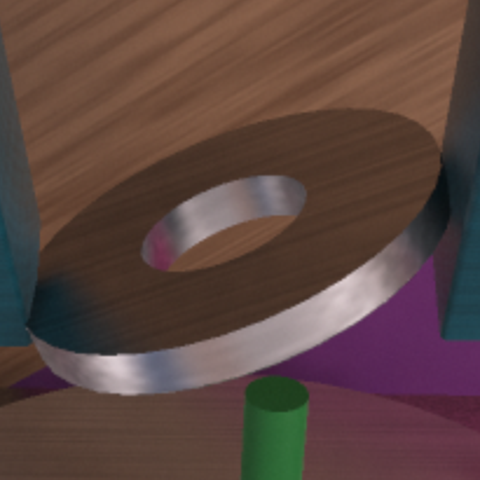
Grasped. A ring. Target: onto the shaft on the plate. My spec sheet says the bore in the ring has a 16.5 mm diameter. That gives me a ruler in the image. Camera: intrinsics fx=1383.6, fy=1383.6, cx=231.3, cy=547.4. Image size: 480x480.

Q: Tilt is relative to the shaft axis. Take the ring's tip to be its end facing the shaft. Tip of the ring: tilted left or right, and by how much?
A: Right by 22°
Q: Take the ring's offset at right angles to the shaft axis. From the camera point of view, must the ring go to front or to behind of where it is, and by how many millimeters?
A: To behind, 3 mm
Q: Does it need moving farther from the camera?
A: Yes.
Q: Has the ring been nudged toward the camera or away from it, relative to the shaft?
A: Toward it
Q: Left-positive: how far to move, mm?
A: -5 mm
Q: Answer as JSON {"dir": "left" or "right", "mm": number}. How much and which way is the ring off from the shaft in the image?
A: {"dir": "left", "mm": 5}
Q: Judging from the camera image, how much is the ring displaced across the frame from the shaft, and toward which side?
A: 5 mm toward the left
